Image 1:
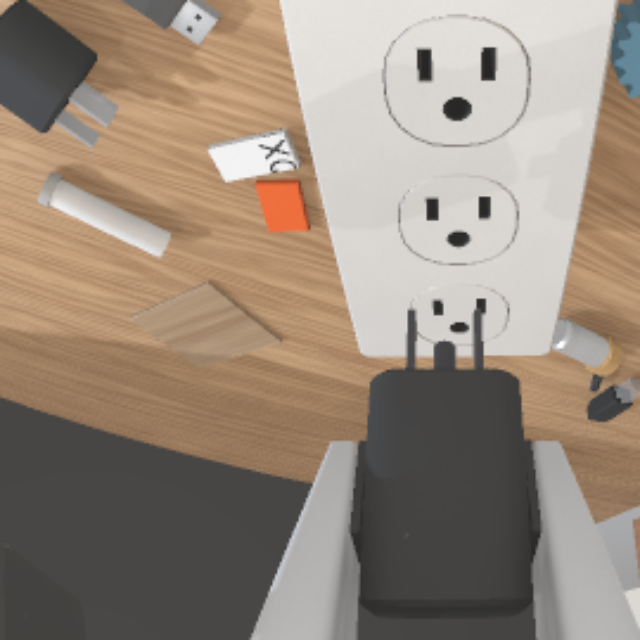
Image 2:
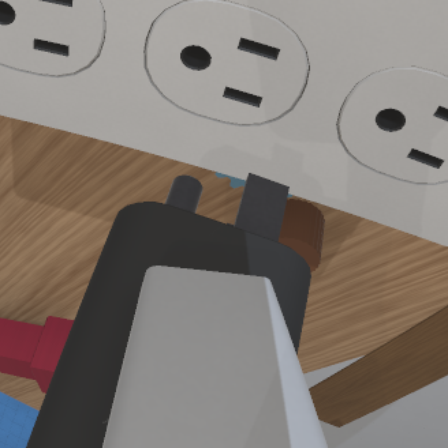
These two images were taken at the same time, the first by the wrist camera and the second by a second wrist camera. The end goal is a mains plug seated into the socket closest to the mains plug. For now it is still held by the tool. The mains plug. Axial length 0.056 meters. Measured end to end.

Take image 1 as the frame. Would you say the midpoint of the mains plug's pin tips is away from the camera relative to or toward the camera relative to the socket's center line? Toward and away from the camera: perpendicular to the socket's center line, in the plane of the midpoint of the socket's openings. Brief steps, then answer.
Image 1: tip at (444, 330), socket at (458, 223)
Image 2: tip at (224, 195), socket at (224, 66)
Let g be the gap along the axis, d the offset away from image 1's camera, and s the offset to the right in image 1
s ≈ -3.3 mm
In image 1 it looks 21.8 mm out along the axis: 0.71 g + 0.7 d + 0.01 s = 21.8
In image 2 it looks 5.5 mm across the axis (right is positive): -1.0 d - 0.01 s = 5.5
Solving: g = 36.1 mm, d = -5.5 mm
=> toward

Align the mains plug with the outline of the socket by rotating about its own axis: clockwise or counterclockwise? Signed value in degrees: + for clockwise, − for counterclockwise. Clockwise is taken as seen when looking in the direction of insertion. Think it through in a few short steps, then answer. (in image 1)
Across its tip, its midline runs from (410, 330) to (479, 330)
Matched to the socket, that would run from (410, 331) to (479, 329)
So it's rolled about 2° clockwise
=> -2

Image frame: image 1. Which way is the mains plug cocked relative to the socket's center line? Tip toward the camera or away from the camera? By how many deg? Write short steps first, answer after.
If it were straight, the mains plug would be seen about 56° from end-on
It's seen about 58° from end-on
Its rear end leans 58 - 56 = 2° away from the camera, so its tip points toward the camera
=> toward, 2 degrees

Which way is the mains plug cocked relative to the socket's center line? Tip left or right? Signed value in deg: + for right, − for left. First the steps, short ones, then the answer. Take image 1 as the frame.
Tip at (444, 330)
50 mm back along its center line: (446, 579)
If it were straight, that would be at (444, 577)
The difference has a component of 1.3 px right
At about 5.98 px/mm, that's 1.3 / 5.98 = 0.2 mm
Its rear end leans asin(0.2 / 50) = 0° that way
=> 0

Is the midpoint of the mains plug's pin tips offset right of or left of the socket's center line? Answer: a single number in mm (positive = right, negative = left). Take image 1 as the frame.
-3.3

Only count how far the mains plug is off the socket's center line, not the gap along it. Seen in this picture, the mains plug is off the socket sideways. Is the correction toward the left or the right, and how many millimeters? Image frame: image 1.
Toward the right, 3.3 mm
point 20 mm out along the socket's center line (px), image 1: (459, 285)
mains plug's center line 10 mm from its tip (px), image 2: (210, 245)
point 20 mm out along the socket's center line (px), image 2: (205, 132)
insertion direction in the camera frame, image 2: [0.22, -0.84, 0.49]
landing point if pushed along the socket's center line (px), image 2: (256, 61)
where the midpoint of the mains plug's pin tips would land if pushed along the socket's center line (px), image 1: (445, 207)
